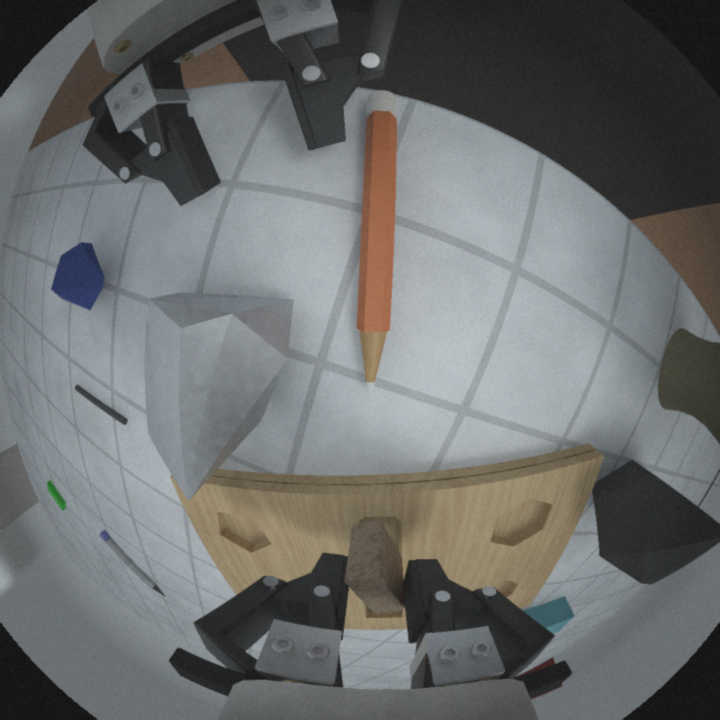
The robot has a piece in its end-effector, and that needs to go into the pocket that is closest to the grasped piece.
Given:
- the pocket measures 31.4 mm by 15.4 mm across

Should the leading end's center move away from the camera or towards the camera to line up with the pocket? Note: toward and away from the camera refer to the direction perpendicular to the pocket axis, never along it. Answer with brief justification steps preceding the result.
Leading end at (378, 543), pocket at (380, 543)
Gap along the axis ≈ 4.6 mm
Pushed straight in, it lands at (378, 534)
Its miss has a component of 8.5 px towards the camera
Scale that way ≈ 1.48 px/mm
Offset = 8.5 / 1.48 = 5.7 mm
Answer: away
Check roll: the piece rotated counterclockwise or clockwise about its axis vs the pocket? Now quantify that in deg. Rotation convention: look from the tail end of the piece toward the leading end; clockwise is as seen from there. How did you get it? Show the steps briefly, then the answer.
Across its leading end, its midline runs from (365, 545) to (391, 540)
Matched to the pocket, that would run from (364, 543) to (392, 542)
So it's rolled about 18° counterclockwise
Answer: counterclockwise, 18 deg
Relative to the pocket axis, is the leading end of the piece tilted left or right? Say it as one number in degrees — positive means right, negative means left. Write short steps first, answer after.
Leading end at (378, 543)
20 mm back along its center line: (377, 584)
If it were straight, that would be at (377, 584)
The difference has a component of 0.0 px right
At about 2.96 px/mm, that's 0.0 / 2.96 = 0.0 mm
Its tail end leans asin(0.0 / 20) = 0° that way
Answer: 0
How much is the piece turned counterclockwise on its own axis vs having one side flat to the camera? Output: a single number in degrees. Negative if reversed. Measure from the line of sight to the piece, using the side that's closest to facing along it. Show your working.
Across its leading end, its midline runs from (365, 545) to (391, 540)
Square to the camera, that would run from (364, 543) to (392, 543)
So it's rolled about 21° counterclockwise
Answer: +21
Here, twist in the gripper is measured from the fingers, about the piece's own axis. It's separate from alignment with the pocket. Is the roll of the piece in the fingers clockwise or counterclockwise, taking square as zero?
counterclockwise
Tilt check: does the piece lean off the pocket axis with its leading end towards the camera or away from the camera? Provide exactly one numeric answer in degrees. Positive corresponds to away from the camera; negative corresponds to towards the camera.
0
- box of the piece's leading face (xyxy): [351, 518, 401, 563]
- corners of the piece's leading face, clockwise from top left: (351, 525), (379, 518), (401, 557), (377, 563)
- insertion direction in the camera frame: [0.07, -0.22, 0.97]
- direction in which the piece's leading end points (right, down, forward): [0.07, -0.22, 0.97]
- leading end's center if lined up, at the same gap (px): (379, 551)
